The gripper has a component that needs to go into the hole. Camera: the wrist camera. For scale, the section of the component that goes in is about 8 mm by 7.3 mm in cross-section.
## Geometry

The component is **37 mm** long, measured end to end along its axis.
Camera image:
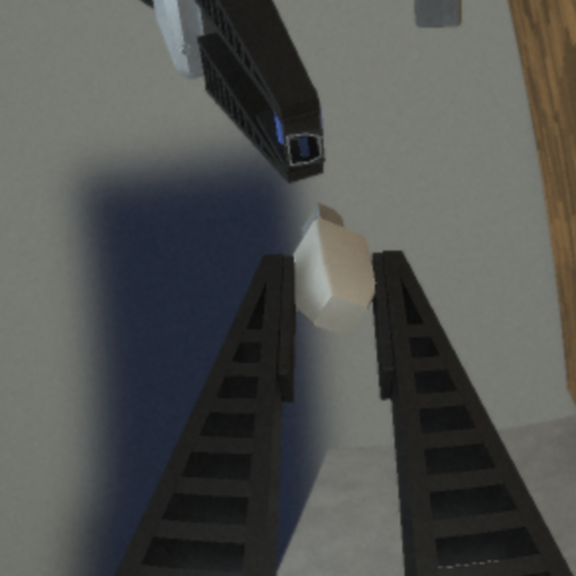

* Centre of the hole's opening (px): (304, 148)
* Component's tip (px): (323, 220)
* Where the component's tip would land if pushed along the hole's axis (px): (309, 158)
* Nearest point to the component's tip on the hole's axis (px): (317, 210)

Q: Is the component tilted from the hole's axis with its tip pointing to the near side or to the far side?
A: Far side

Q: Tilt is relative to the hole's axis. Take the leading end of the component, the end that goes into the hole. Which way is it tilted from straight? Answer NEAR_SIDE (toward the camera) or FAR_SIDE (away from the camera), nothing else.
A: FAR_SIDE

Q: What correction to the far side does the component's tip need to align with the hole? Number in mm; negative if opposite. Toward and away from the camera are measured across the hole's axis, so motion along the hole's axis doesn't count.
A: -3.6

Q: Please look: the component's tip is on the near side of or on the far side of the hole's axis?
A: Far side

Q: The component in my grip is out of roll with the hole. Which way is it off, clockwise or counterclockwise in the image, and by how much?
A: Clockwise, by 34°.

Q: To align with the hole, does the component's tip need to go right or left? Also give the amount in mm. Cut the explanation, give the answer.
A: 0.8 mm left
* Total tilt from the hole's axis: 9°
